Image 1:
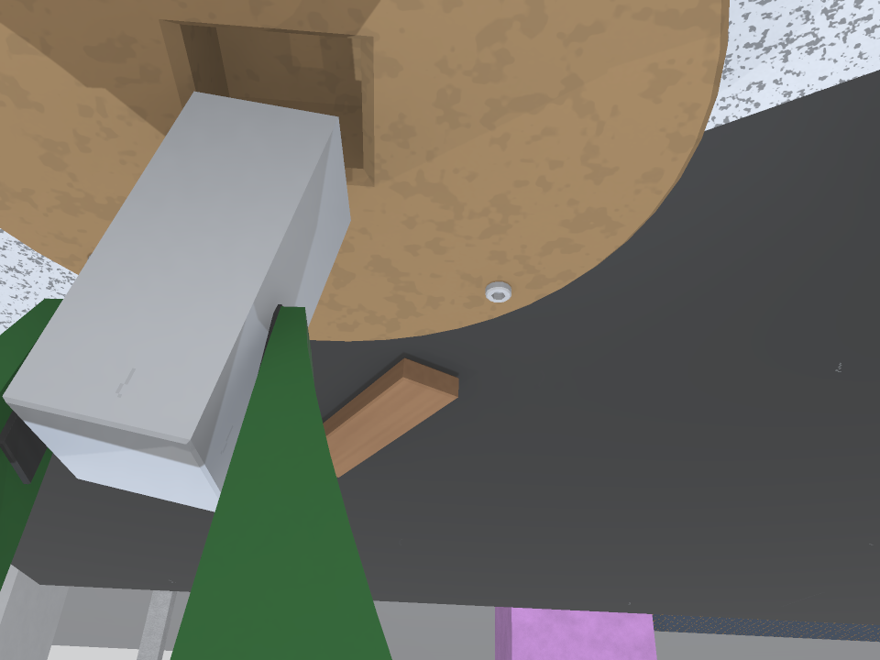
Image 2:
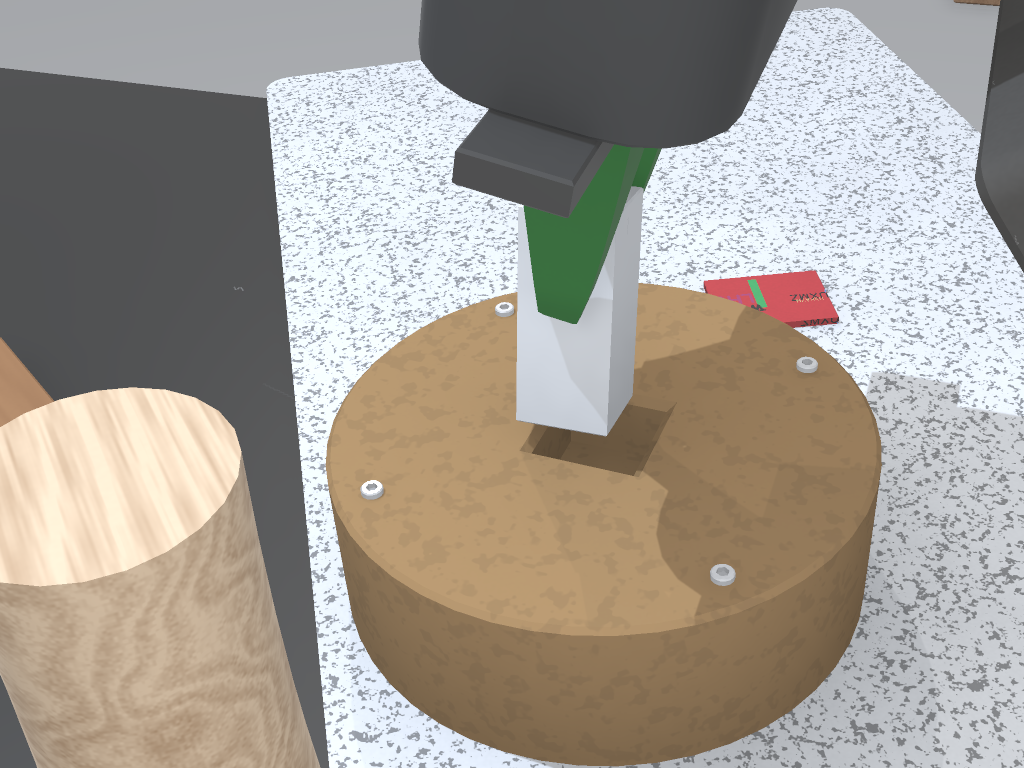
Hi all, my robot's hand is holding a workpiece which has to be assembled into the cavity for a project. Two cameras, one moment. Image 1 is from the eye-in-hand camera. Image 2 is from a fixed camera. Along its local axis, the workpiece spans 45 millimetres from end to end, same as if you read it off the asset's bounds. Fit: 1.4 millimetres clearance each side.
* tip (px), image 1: [278, 158]
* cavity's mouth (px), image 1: [278, 112]
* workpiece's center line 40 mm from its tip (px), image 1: [148, 418]
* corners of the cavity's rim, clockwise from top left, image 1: [176, 33], [359, 47], [362, 177], [209, 166]
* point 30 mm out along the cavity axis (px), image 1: [235, 297]
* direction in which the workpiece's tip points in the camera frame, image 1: [0.23, -0.81, 0.54]
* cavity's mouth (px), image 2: [599, 426]
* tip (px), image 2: [575, 409]
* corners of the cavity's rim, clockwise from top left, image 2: [568, 385], [666, 405], [633, 469], [530, 447]
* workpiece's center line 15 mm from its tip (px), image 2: [577, 341]
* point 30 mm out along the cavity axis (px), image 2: [596, 302]
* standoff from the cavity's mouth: 3.1 mm
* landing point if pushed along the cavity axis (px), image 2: [575, 421]
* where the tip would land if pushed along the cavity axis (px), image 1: [282, 142]
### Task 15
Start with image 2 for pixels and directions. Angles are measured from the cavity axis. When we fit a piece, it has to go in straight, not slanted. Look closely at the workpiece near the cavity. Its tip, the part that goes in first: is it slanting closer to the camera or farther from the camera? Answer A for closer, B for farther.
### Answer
A
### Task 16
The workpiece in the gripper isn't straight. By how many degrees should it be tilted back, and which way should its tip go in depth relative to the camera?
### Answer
11°, tip away from the camera
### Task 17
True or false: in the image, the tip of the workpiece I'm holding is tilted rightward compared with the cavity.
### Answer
False
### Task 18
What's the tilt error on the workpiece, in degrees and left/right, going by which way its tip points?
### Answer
3° left
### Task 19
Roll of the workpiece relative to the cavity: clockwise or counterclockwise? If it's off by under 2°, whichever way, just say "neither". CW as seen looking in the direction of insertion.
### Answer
counterclockwise
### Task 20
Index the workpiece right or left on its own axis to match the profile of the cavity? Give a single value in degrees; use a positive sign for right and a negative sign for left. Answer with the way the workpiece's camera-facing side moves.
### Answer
-3
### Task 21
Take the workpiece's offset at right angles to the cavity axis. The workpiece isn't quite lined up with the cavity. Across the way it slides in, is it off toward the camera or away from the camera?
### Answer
away
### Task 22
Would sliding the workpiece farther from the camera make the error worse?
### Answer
Yes
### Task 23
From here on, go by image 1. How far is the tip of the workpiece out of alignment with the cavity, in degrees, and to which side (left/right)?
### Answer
11 degrees, right
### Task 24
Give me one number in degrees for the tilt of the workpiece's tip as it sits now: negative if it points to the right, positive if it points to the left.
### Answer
-11°
